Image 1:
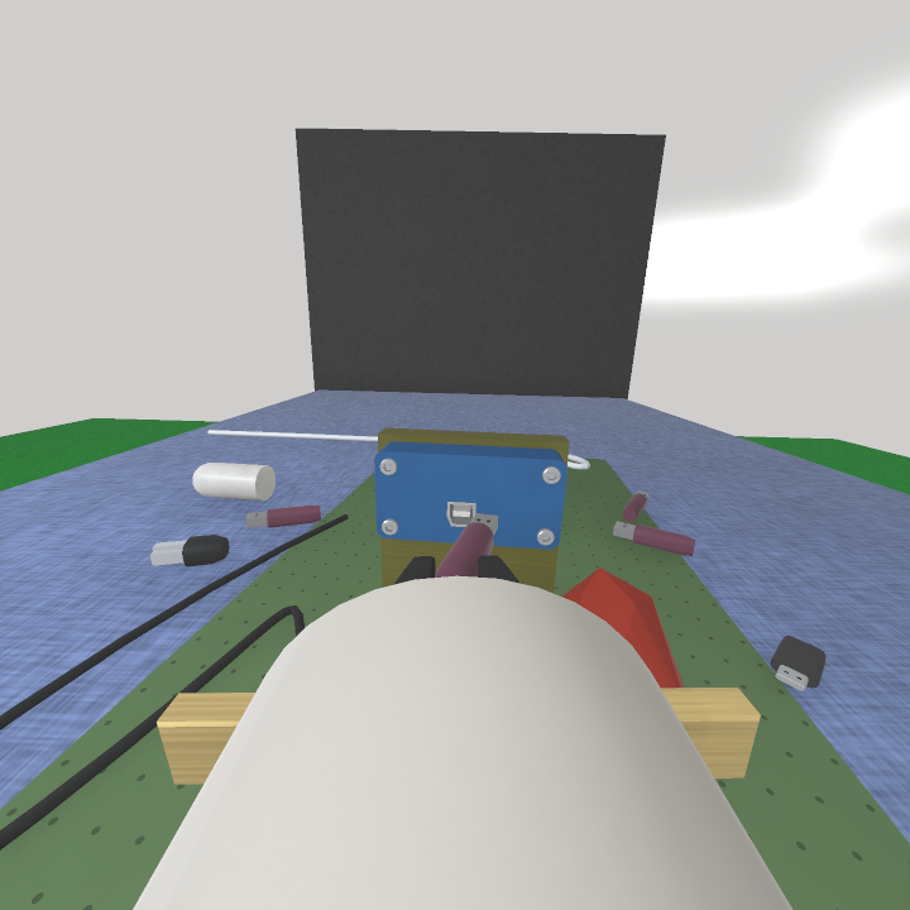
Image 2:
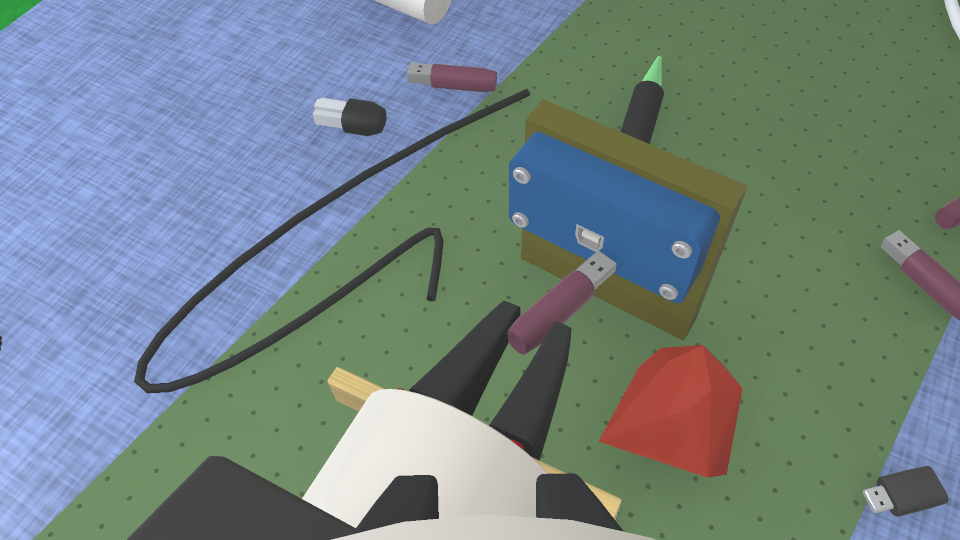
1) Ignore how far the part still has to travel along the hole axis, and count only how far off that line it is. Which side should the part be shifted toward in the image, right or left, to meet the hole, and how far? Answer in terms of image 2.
Left, 10 mm

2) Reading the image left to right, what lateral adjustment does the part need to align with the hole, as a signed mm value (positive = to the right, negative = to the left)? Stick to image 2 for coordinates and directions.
-10 mm

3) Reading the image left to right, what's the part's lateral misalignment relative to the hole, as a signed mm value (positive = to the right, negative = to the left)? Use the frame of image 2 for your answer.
+10 mm

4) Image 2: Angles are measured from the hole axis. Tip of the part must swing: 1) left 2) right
1
